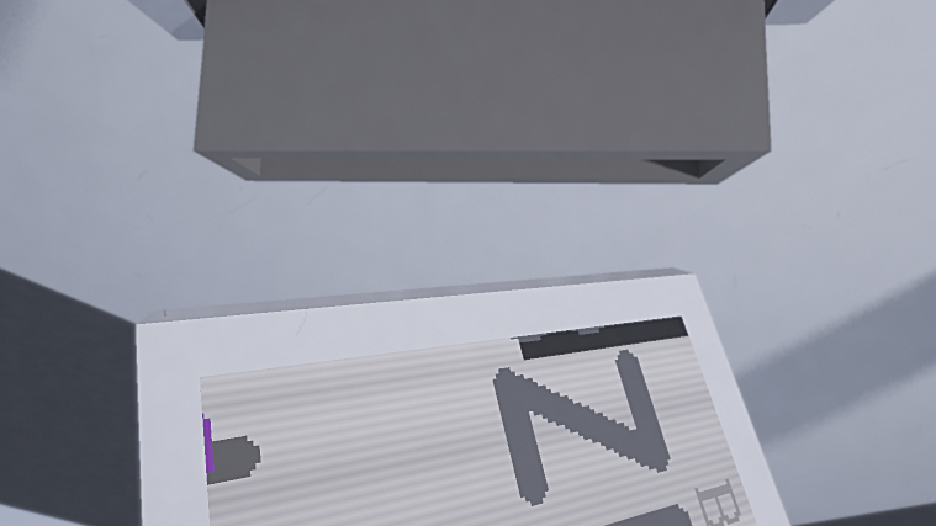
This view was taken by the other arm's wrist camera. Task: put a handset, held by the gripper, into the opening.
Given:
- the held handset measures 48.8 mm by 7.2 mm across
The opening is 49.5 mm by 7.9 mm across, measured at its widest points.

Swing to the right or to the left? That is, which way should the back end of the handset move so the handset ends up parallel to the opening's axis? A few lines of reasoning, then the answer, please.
Tip at (451, 293)
10 mm back along its center line: (478, 413)
If it were straight, that would be at (447, 414)
The difference has a component of 30.1 px to the right
At about 12.35 px/mm, that's 30.1 / 12.35 = 2.4 mm
Its back end leans asin(2.4 / 10) = 14° that way, so its tip points to the left
Final answer: left

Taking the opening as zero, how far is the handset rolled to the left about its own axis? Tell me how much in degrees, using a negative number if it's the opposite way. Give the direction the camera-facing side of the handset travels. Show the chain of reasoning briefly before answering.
Across its tip, its midline runs from (155, 320) to (655, 275)
Matched to the opening, that would run from (194, 353) to (724, 230)
So it's rolled about 30° to the right
Final answer: -30

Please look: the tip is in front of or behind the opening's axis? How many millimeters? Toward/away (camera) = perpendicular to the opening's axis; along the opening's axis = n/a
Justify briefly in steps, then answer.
Tip at (451, 293), opening at (467, 168)
Gap along the axis ≈ 13.9 mm
Pushed straight in, it lands at (455, 136)
Its miss has a component of 31.3 px toward the viewer
Scale that way ≈ 2.77 px/mm
Offset = 31.3 / 2.77 = 11.3 mm
Final answer: in front, 11.3 mm

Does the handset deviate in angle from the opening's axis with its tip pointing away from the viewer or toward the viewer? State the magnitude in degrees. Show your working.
If it were straight, the handset would be seen about 88° from end-on
It's seen about 76° from end-on
Its back end leans 88 - 76 = 12° toward the viewer, so its tip points away from the viewer
Final answer: away, 12°
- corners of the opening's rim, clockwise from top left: (231, 158), (726, 159), (699, 178), (259, 176)
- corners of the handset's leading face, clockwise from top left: (155, 310), (673, 267), (639, 283), (155, 329)
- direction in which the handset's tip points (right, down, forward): [-0.19, -0.92, 0.35]
